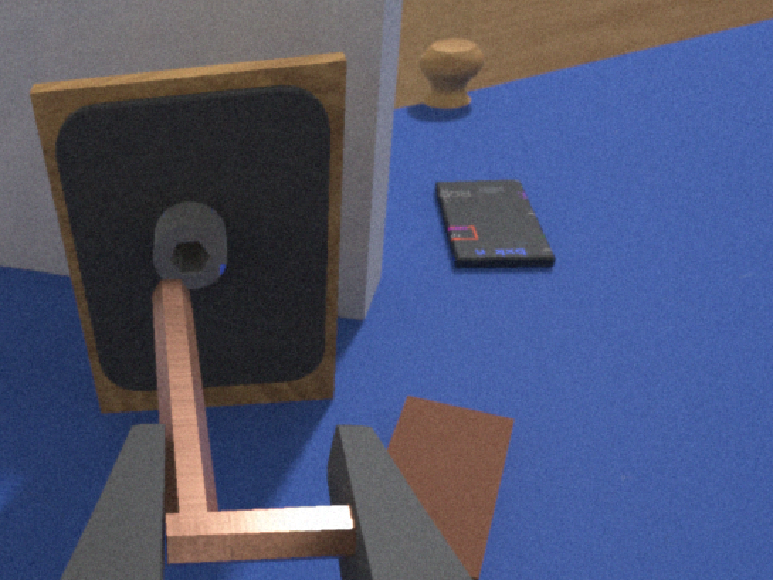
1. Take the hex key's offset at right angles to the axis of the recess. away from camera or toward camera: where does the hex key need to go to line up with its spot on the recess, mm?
toward camera, 3 mm

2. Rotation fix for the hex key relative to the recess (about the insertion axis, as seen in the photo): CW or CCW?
CCW

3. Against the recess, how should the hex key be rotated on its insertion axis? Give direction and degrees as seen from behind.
Anticlockwise 6°

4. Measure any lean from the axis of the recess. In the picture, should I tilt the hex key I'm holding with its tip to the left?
No

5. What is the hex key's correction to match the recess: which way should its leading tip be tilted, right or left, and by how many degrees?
Right, 4 degrees

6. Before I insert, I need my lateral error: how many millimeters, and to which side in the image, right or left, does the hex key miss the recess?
3 mm, left

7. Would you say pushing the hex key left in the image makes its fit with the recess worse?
Yes

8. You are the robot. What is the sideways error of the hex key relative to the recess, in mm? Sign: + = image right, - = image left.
-3 mm
